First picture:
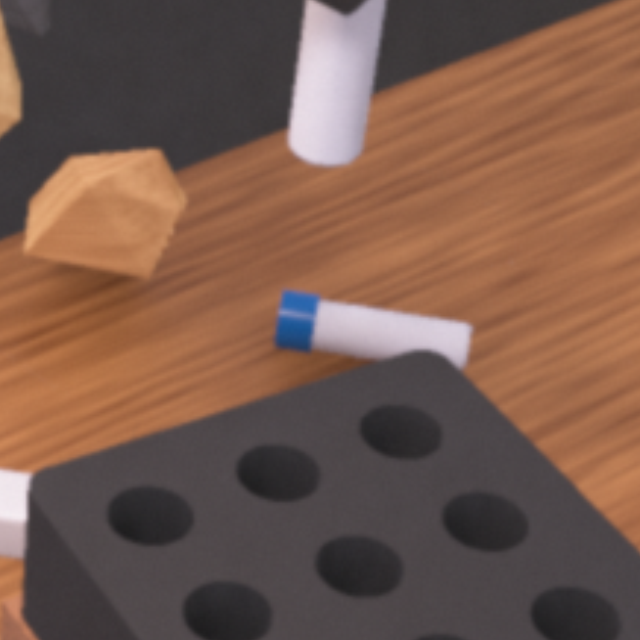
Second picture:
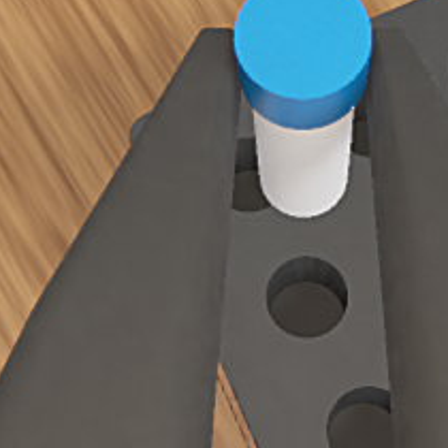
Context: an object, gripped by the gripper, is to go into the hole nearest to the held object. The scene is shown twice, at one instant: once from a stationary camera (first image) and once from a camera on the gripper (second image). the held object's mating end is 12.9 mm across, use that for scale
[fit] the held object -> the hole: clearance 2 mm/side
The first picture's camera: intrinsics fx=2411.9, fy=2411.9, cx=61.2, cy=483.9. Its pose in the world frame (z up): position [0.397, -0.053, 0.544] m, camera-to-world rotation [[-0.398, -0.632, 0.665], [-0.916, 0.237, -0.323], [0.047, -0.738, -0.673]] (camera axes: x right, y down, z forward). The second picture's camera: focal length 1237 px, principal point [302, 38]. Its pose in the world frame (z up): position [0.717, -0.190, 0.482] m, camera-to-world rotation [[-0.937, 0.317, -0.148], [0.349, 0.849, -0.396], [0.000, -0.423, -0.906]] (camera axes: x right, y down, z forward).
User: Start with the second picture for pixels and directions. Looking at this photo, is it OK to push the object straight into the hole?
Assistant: Yes. It's lined up and straight, so slide it straight in.

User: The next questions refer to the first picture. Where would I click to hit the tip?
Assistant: [324, 147]

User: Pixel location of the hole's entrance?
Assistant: [278, 472]

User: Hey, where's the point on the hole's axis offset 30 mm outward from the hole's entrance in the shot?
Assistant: [295, 354]

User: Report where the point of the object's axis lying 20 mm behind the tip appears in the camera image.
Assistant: [338, 49]

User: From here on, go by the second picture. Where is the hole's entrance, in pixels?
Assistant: [306, 296]

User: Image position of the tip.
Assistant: [303, 176]

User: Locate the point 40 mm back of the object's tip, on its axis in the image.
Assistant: [303, 69]

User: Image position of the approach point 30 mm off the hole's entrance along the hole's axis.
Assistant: [307, 258]

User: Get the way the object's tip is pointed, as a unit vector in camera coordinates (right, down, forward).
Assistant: [0.00, 0.42, 0.91]

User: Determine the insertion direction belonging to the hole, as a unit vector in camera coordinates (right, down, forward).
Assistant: [0.00, 0.42, 0.91]

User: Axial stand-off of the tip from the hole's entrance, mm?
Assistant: 75.9 mm

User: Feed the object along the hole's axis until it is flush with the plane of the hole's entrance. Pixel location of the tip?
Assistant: [303, 296]

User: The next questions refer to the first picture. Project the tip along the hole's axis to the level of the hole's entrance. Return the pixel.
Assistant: [278, 470]

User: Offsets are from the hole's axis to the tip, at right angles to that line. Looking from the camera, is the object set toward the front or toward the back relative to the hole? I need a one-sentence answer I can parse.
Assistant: It is set toward the back.

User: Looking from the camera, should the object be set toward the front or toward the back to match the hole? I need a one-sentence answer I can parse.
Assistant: It should be set toward the front.
